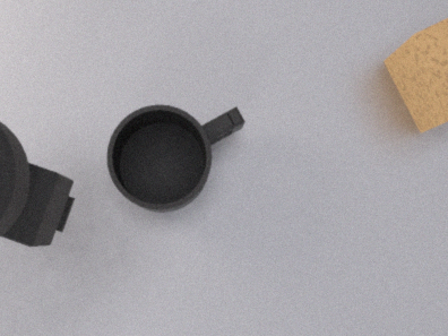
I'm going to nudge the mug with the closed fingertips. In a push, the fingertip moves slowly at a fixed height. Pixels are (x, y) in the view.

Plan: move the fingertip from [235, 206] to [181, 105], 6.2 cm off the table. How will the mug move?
It slides, and turns counterclockwise by about 45° (seen from above).
